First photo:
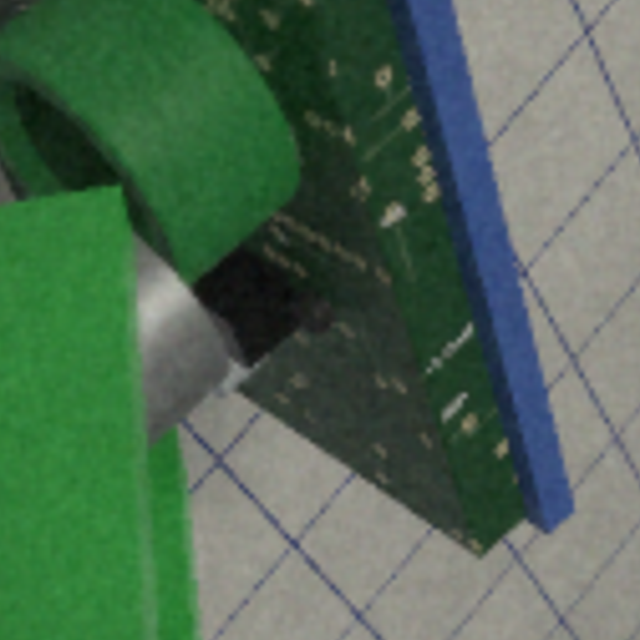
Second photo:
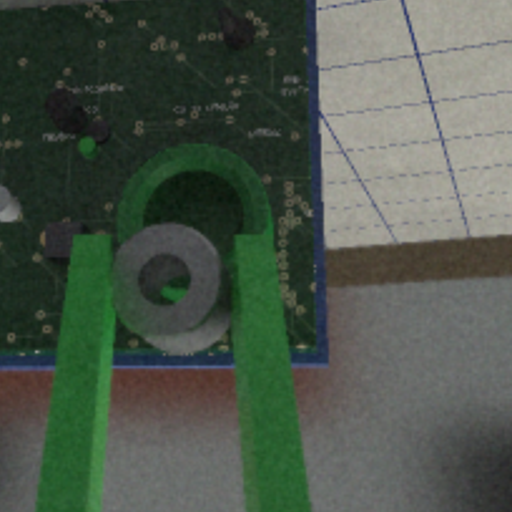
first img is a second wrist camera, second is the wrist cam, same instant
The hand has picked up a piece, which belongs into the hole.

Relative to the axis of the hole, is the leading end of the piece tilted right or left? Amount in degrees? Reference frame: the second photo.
2° right
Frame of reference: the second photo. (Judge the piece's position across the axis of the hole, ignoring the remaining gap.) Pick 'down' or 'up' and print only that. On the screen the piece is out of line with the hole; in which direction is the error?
down
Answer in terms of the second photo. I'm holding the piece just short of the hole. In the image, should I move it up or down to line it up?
up
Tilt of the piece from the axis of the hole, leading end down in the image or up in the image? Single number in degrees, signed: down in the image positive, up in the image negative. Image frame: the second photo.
0
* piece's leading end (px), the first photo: (149,293)
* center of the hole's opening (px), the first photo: (69,178)
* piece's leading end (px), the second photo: (183,299)
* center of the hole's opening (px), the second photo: (191,215)
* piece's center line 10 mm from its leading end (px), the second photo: (171,287)
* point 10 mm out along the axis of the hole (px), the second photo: (183,199)
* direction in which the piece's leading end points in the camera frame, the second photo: [0.20, 0.29, 0.94]
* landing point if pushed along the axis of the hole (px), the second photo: (187,304)
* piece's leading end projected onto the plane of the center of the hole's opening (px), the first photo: (190,258)
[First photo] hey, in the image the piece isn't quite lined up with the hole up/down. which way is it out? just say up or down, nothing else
down
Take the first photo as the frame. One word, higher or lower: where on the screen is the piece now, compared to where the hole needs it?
lower
